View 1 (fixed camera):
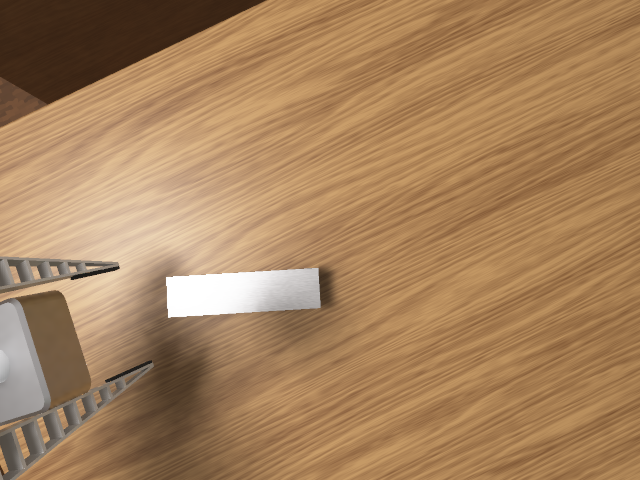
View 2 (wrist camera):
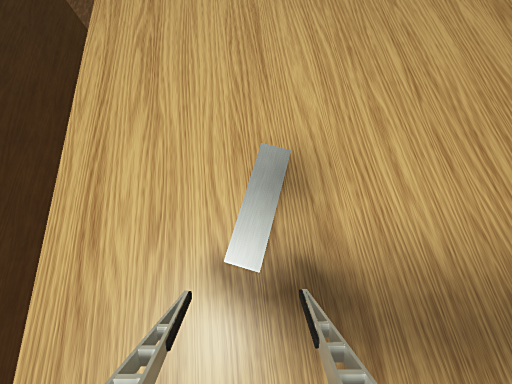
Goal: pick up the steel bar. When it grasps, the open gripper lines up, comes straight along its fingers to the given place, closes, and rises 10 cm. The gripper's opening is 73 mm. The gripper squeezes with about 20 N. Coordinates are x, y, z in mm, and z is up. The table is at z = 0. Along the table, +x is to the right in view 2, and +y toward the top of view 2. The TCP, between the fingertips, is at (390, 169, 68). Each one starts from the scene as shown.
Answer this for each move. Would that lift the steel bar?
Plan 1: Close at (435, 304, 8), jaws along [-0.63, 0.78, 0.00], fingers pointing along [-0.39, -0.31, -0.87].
No.
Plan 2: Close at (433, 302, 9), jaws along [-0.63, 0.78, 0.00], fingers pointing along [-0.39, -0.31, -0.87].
No.
